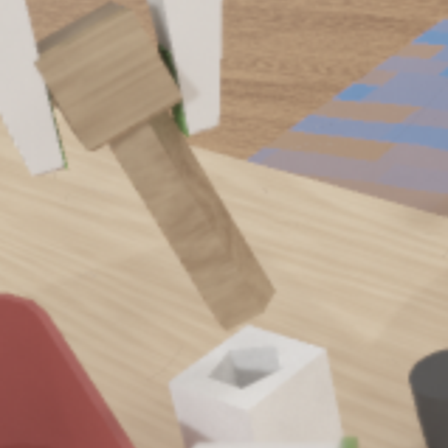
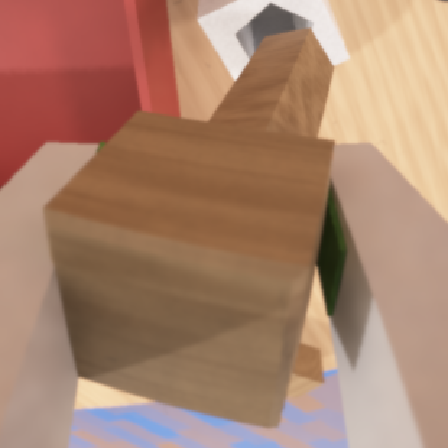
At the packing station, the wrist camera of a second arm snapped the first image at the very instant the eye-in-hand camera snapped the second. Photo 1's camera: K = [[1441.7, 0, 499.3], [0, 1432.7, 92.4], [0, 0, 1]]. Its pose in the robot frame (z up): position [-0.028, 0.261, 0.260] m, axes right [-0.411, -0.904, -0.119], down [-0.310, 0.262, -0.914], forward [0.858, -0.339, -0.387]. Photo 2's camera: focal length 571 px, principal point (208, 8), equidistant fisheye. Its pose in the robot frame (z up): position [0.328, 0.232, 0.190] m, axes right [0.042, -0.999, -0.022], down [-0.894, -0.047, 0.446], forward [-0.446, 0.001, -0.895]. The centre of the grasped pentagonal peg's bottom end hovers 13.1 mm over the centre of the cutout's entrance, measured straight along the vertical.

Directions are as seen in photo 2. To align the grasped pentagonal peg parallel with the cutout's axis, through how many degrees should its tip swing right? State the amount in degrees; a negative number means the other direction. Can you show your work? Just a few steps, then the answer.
Tip at (295, 62)
50 mm back along its center line: (236, 192)
If it were straight, that would be at (331, 255)
The difference has a component of 81.9 px left
At about 7.65 px/mm, that's 81.9 / 7.65 = 10.7 mm
Its back end leans asin(10.7 / 50) = 12° that way, so its tip points right
Final answer: -12

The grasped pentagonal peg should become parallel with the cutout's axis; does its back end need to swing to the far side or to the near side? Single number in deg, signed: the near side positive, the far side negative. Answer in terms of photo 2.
-15

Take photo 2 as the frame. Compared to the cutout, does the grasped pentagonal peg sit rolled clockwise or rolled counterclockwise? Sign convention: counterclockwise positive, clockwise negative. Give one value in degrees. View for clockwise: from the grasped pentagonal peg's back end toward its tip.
-28

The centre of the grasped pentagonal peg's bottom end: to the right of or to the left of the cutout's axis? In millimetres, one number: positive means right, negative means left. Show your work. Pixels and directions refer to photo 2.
Tip at (295, 62), cutout at (275, 39)
Gap along the axis ≈ 13.1 mm
Pushed straight in, it lands at (288, 31)
Its miss has a component of 14.0 px right
Scale that way ≈ 4.42 px/mm
Offset = 14.0 / 4.42 = 3.2 mm
Final answer: 3.2

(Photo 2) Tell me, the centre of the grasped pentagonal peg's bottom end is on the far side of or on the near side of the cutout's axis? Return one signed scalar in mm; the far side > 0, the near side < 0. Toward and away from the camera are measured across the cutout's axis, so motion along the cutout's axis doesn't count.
-1.4

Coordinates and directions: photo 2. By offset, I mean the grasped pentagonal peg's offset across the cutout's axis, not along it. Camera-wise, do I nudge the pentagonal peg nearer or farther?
farther
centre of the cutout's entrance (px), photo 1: (247, 365)
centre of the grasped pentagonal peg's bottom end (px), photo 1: (245, 310)
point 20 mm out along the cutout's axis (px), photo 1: (231, 292)
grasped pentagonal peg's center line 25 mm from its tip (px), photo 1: (192, 222)
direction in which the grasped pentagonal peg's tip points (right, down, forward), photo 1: [0.43, 0.85, 0.30]
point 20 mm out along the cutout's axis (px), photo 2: (284, 89)
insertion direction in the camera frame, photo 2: [0.02, -0.45, 0.89]
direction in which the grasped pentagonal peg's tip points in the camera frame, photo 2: [0.28, -0.24, 0.93]
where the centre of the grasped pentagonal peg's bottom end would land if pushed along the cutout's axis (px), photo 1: (256, 357)
